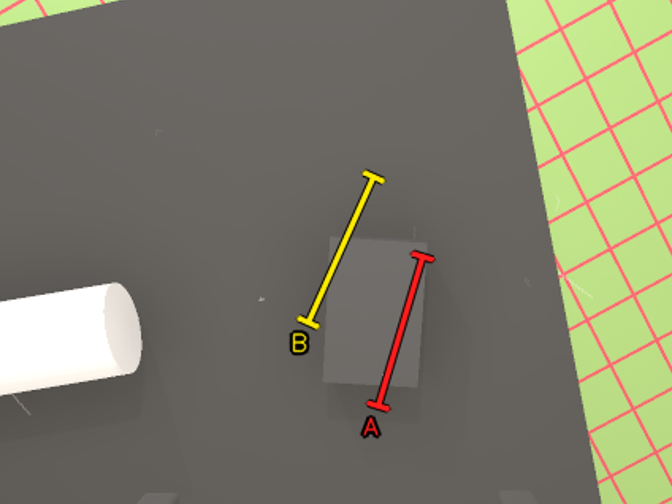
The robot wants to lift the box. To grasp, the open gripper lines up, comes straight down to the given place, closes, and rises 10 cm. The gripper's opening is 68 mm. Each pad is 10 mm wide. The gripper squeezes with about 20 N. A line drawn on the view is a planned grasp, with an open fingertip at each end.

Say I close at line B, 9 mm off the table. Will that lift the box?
No
